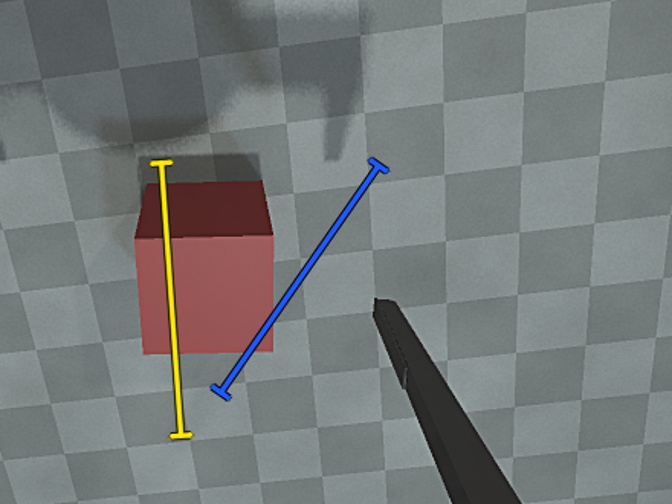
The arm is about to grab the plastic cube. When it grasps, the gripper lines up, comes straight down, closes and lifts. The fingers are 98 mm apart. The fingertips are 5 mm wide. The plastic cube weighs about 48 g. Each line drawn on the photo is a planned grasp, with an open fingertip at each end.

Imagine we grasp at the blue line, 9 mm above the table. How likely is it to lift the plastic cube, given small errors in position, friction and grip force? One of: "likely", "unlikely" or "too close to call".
unlikely
